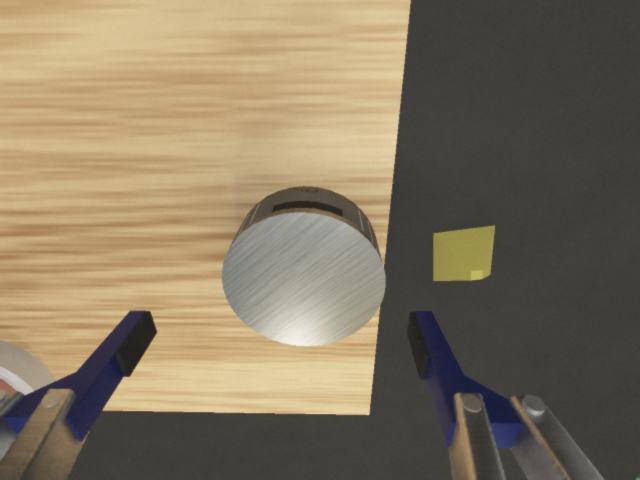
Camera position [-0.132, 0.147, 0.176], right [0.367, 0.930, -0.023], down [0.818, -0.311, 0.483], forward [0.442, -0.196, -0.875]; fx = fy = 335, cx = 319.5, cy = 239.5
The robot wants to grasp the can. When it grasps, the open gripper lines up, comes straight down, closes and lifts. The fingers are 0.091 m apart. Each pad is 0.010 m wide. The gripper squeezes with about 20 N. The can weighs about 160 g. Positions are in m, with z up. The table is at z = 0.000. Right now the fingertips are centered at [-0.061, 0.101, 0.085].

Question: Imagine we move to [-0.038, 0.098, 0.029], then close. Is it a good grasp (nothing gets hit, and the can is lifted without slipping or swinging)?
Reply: Yes.

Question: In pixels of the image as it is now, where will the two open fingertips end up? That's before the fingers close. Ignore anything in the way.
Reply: [221, 280] and [391, 280]

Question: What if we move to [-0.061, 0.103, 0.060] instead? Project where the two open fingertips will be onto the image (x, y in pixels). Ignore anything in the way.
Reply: [185, 278] and [400, 278]

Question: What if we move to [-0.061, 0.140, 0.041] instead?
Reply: [270, 231] and [474, 230]
